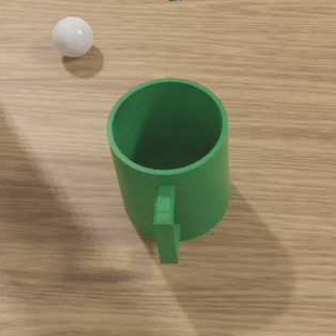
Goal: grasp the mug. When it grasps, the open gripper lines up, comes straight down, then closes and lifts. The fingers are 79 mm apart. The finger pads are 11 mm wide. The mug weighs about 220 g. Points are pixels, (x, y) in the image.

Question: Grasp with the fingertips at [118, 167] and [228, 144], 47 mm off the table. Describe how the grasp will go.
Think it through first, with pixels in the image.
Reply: Way in: a finger hits the mug at [110, 132].
Answer: A finger hits the mug on the way in.
